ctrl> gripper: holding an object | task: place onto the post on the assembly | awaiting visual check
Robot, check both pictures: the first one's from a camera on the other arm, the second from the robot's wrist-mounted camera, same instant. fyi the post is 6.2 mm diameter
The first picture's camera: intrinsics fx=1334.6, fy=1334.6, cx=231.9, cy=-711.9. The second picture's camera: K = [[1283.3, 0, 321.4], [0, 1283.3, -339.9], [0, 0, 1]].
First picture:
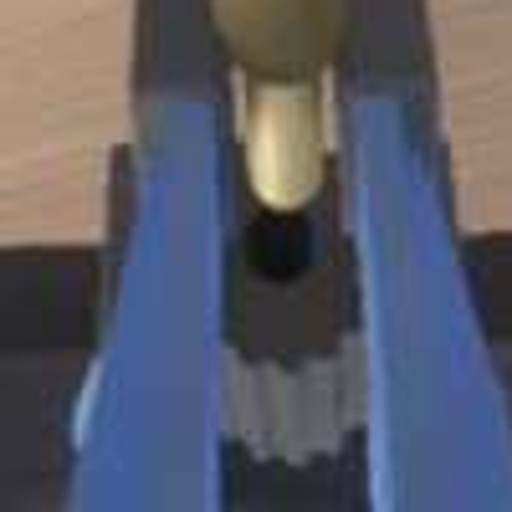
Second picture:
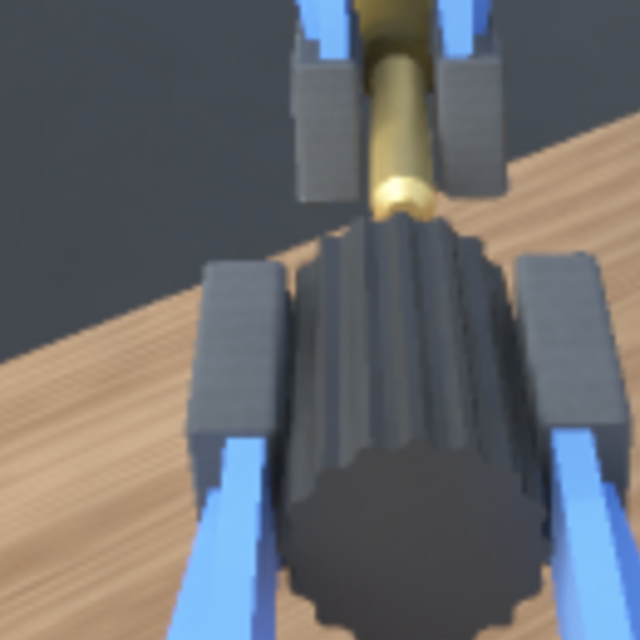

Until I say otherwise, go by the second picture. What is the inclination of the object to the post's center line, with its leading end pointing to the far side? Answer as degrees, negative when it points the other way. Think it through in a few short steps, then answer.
Leading end at (399, 304)
20 mm back along its center line: (413, 513)
If it were straight, that would be at (408, 511)
The difference has a component of 2.4 px to the far side
At about 11.23 px/mm, that's 2.4 / 11.23 = 0.2 mm
Its rear end leans asin(0.2 / 20) = 1° that way, so its leading end points to the near side
So: -1
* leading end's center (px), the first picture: (279, 242)
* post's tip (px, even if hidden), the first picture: (286, 173)
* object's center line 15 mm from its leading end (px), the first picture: (285, 310)
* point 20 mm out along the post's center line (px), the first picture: (290, 275)
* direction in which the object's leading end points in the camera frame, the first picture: [-0.06, -0.83, -0.56]
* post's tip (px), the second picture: (404, 214)
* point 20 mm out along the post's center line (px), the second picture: (413, 379)
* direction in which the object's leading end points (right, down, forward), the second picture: [0.01, -0.26, 0.97]
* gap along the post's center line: 12.2 mm
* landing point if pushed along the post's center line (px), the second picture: (395, 210)
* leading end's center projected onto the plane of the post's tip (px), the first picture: (276, 179)
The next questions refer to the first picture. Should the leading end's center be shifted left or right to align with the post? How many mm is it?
0.8 mm right
